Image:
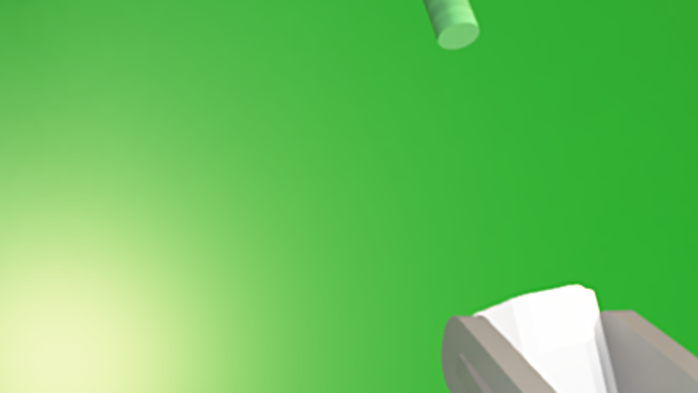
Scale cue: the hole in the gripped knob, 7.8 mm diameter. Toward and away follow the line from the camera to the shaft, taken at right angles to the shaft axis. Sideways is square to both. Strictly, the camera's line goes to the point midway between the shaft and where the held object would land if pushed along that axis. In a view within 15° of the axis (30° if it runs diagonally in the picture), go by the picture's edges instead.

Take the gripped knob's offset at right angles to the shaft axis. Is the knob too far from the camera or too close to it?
Too far from the camera, by 2.0 mm.
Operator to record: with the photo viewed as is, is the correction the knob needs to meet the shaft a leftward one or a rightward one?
Rightward
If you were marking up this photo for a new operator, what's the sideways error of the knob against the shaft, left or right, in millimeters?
Left, 2.7 mm
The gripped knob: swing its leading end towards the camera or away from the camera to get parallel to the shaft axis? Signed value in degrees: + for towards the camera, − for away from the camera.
-5
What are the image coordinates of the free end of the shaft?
(458, 36)
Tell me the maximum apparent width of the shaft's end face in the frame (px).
43
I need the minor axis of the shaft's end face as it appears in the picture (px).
24
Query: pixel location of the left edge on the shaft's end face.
(438, 43)
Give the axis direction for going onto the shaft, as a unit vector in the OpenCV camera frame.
[-0.10, -0.90, 0.42]
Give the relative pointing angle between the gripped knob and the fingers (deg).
53
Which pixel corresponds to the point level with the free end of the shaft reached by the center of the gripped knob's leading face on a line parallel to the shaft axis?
(446, 47)
